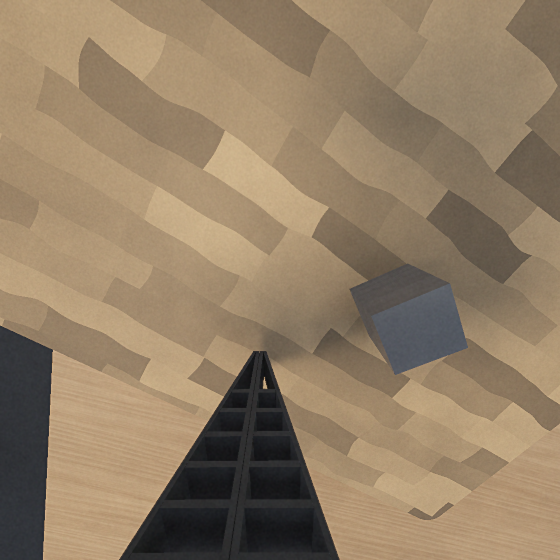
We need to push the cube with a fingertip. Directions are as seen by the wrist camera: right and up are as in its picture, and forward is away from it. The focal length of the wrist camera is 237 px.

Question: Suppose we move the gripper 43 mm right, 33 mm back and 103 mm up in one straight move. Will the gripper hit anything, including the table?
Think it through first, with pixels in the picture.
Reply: Path of the gripper's tip: (260, 363) to (380, 92)
Height above the table: 7 mm to 7 mm
Nothing is in the way.
Answer: No

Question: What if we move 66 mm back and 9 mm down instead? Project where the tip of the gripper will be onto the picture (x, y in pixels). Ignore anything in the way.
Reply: (232, 530)
